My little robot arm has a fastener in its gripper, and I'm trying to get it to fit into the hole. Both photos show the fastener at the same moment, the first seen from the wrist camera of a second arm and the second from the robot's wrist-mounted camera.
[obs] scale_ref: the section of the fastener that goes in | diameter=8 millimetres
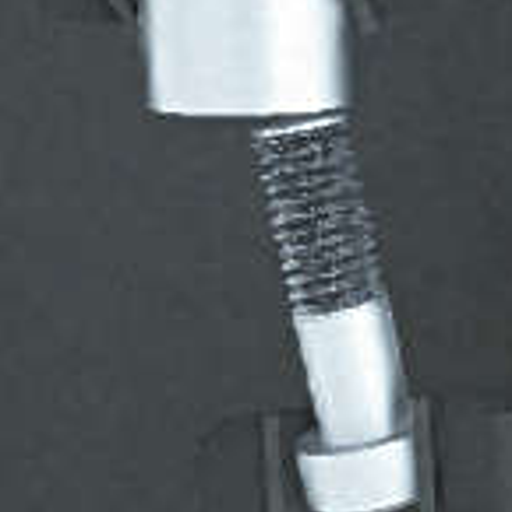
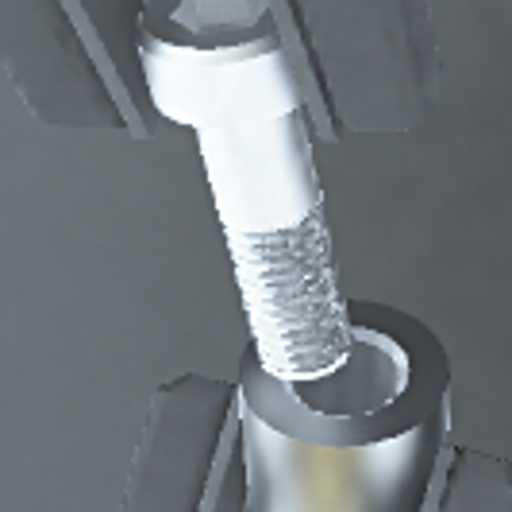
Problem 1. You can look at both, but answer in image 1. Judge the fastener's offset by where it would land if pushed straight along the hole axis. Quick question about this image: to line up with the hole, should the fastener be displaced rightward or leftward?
It should be displaced leftward.

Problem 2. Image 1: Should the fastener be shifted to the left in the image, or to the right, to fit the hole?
It should be shifted to the left.
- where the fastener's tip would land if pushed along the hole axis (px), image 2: (307, 363)
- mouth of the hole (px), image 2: (345, 370)
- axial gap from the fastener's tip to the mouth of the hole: 1.5 mm

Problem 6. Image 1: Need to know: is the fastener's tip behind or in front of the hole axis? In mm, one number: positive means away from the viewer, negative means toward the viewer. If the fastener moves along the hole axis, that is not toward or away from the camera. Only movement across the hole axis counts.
-1.3

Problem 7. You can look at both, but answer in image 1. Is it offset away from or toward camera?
Toward
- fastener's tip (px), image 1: (298, 120)
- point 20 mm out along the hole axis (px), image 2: (341, 189)
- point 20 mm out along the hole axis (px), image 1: (273, 336)

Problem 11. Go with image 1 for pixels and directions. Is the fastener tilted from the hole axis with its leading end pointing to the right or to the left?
left

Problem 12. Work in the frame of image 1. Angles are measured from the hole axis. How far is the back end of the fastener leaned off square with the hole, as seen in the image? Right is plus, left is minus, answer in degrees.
9.2°
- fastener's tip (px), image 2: (307, 351)
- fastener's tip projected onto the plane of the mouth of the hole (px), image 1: (297, 102)
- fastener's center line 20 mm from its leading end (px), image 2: (258, 156)
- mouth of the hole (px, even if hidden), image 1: (259, 101)
